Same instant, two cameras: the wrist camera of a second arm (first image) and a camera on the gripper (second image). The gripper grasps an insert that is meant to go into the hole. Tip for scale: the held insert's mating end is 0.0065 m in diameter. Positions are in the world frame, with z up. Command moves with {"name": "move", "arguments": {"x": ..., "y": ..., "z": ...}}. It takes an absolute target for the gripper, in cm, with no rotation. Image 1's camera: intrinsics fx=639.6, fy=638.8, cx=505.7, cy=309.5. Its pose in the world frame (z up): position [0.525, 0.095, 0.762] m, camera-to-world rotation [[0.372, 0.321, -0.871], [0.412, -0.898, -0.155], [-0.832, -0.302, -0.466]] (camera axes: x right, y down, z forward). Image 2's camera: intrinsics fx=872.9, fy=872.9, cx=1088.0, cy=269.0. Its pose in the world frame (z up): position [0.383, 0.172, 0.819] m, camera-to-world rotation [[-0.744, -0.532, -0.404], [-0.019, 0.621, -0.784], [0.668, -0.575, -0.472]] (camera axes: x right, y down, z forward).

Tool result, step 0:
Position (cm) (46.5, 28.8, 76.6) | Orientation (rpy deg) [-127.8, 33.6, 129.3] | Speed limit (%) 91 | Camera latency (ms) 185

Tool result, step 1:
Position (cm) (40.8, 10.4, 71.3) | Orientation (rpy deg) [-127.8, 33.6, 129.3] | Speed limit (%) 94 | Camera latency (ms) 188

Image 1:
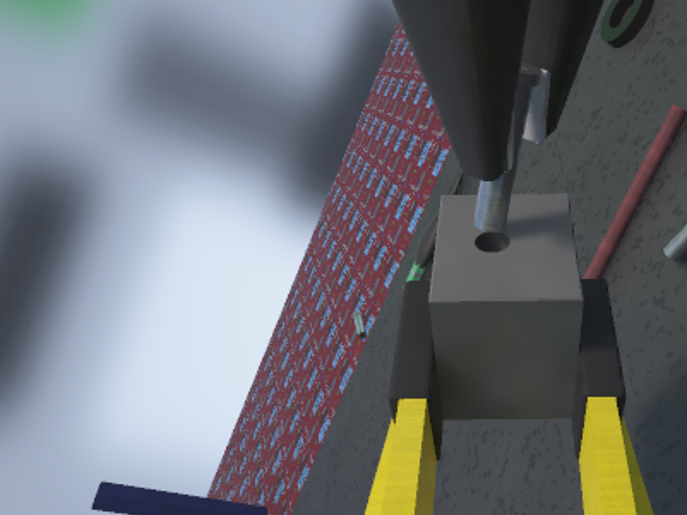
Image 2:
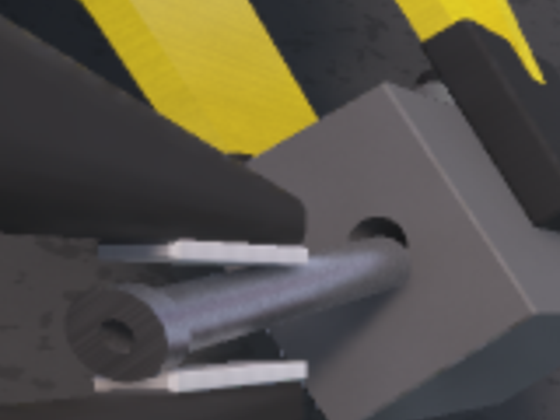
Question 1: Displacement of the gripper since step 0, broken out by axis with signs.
(-5.7, -18.4, -5.3)

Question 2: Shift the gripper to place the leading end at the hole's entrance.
{"name": "move", "arguments": {"x": 41.0, "y": 10.1, "z": 71.2}}
